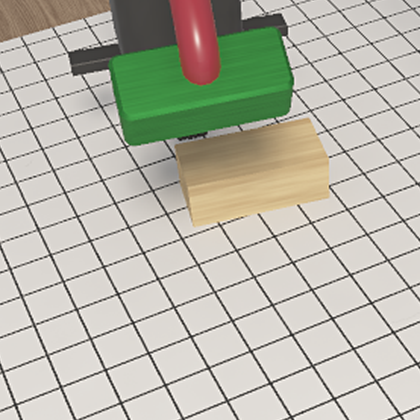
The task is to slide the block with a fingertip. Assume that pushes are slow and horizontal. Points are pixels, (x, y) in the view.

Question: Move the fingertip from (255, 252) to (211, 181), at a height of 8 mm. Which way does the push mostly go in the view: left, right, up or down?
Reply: up

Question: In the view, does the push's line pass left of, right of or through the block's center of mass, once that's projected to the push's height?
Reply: Left of it

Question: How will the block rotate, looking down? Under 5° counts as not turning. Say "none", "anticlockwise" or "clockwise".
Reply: clockwise
